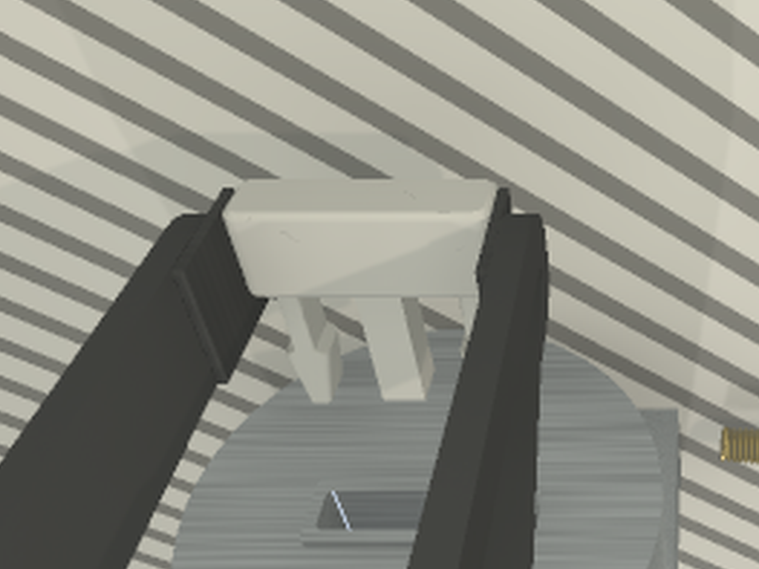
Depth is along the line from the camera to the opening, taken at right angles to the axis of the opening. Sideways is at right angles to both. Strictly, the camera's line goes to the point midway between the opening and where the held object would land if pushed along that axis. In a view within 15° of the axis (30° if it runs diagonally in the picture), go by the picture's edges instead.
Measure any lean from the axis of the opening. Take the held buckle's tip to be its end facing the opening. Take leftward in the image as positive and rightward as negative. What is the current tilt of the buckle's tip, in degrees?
2°
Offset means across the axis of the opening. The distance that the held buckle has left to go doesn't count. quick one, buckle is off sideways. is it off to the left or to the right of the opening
to the right
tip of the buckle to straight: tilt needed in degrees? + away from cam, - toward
+4°
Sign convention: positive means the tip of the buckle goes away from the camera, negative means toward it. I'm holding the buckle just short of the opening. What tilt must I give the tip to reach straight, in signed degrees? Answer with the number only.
4
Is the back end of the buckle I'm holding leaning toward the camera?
No.
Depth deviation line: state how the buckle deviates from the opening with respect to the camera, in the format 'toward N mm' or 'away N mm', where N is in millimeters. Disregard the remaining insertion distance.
away 10.1 mm
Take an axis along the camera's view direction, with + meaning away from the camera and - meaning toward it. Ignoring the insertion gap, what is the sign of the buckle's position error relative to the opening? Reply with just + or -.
+
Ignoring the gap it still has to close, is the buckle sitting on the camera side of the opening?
No
